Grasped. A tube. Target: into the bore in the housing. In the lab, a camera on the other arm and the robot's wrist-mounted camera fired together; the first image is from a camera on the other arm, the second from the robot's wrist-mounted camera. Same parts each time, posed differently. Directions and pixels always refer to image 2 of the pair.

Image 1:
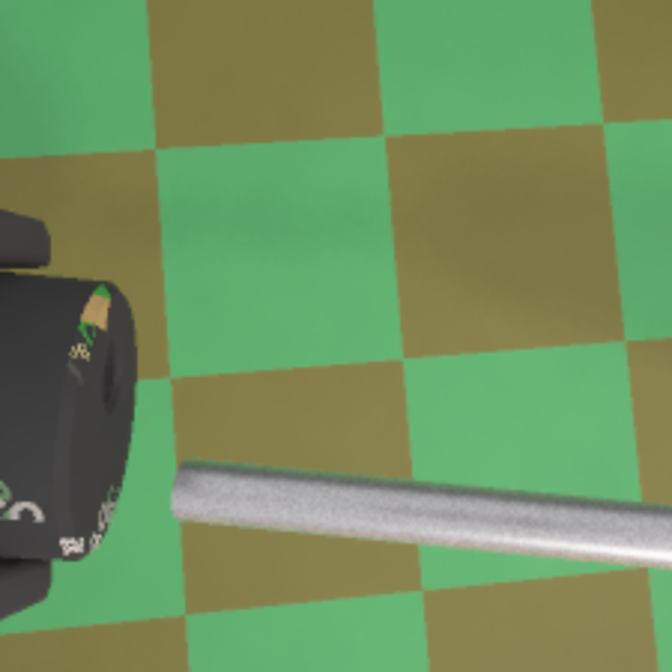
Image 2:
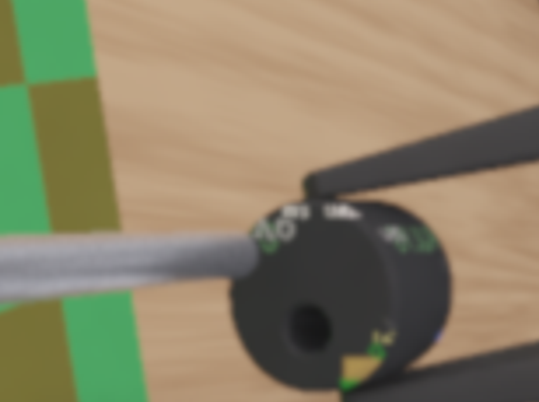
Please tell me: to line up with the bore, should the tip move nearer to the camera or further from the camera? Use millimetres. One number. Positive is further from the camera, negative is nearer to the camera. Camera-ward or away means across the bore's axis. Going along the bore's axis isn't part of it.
-7
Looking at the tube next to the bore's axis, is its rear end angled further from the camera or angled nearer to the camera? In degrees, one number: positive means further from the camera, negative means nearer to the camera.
-9
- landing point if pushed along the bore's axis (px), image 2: (262, 252)

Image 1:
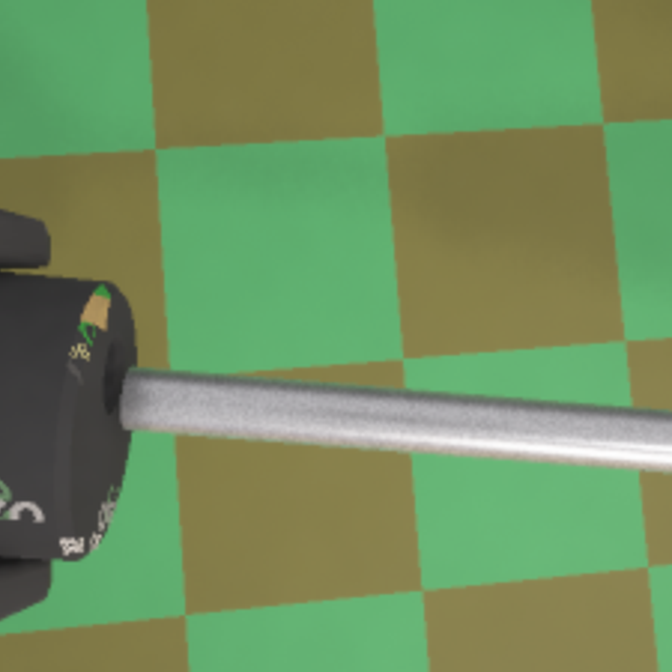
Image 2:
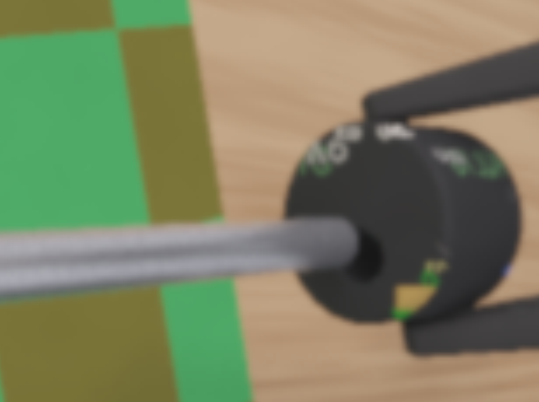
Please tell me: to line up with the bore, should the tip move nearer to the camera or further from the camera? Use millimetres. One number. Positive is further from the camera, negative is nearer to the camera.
-3
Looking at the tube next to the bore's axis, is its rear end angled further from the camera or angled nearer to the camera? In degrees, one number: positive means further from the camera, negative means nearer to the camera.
-3
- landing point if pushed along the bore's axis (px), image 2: (341, 242)

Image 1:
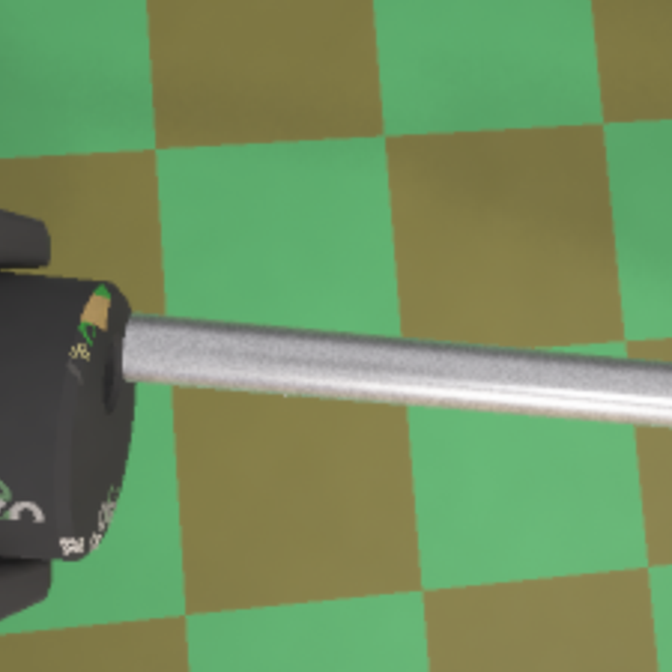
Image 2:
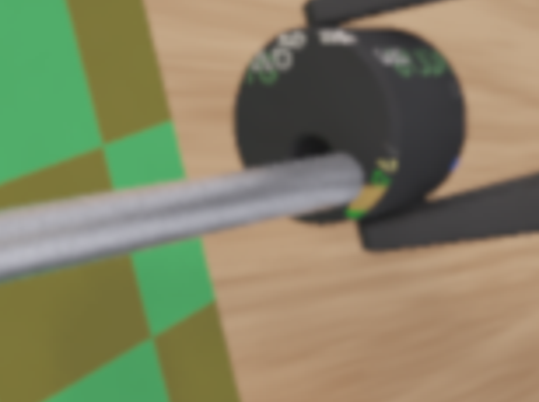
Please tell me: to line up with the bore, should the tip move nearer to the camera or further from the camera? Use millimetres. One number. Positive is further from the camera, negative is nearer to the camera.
8
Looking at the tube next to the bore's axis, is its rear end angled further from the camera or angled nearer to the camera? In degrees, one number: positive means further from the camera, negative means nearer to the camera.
1
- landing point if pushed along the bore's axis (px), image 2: (352, 176)

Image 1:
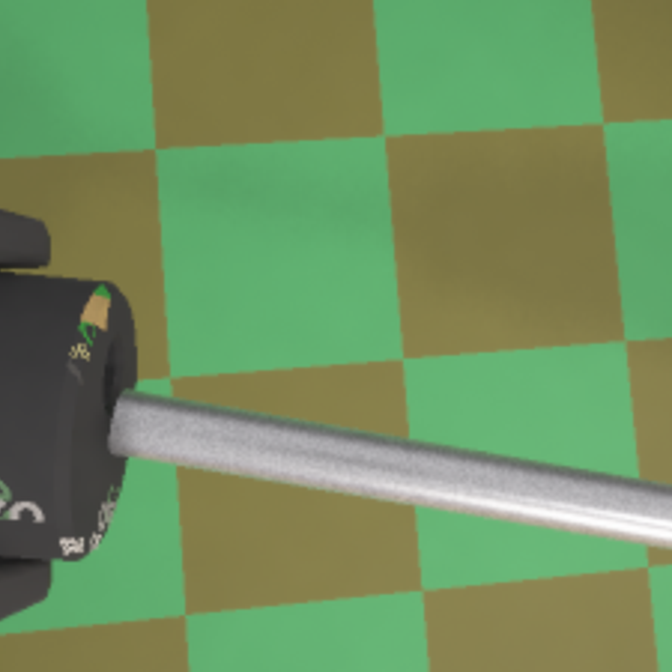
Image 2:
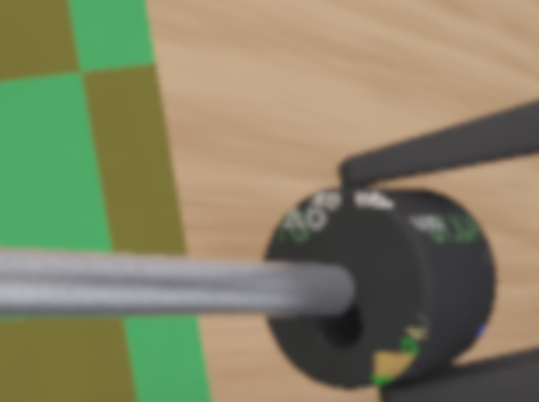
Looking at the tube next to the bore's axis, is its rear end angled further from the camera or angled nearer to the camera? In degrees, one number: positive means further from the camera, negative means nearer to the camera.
-1
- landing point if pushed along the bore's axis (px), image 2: (337, 289)

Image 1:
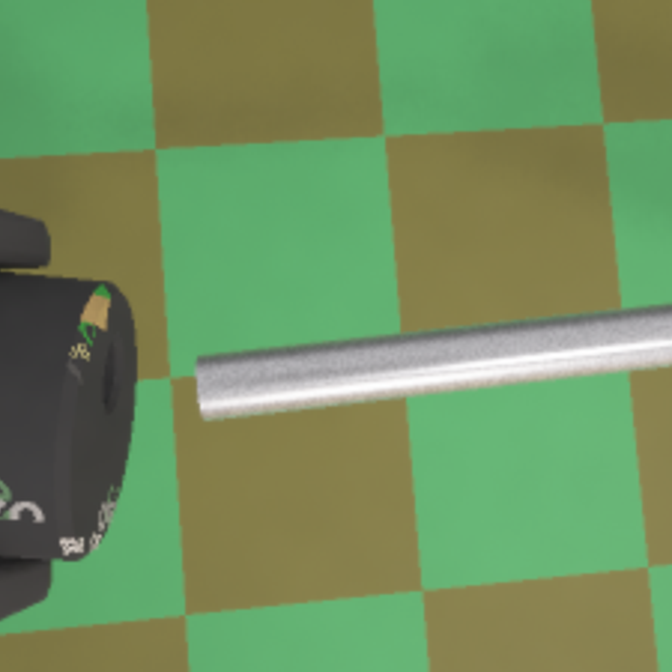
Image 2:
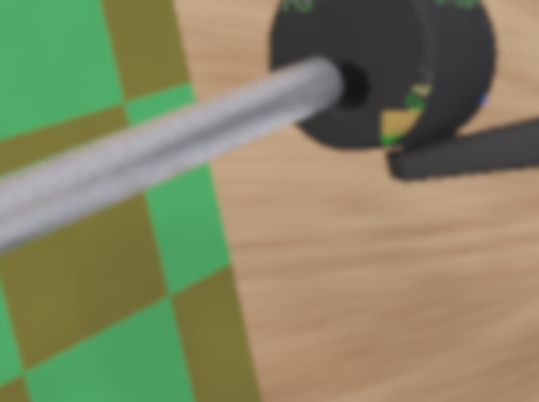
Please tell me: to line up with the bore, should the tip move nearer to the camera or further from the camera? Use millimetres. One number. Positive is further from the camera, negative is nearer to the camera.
2
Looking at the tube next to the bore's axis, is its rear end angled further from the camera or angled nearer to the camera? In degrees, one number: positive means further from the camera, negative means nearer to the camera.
-1
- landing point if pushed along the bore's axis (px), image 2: (355, 81)

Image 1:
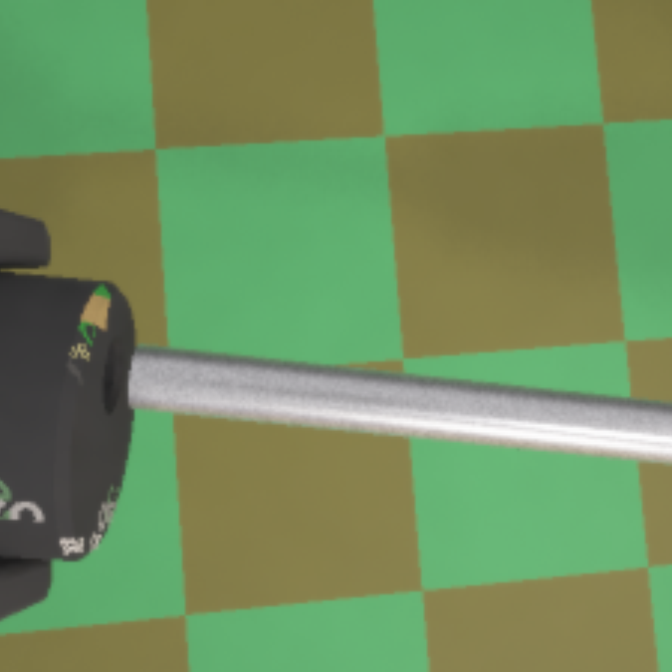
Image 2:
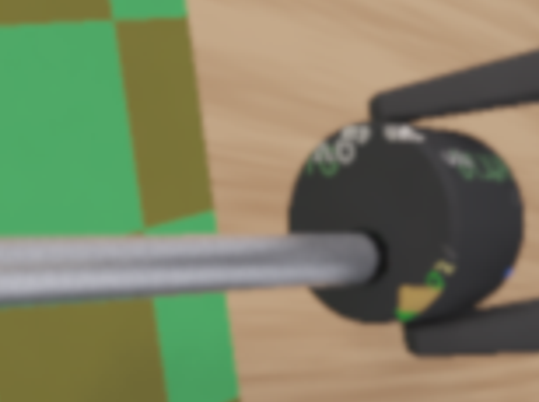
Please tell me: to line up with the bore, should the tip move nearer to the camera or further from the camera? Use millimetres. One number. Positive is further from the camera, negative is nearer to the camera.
0
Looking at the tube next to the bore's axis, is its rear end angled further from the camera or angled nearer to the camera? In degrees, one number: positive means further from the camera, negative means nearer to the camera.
1
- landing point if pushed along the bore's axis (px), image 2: (364, 257)
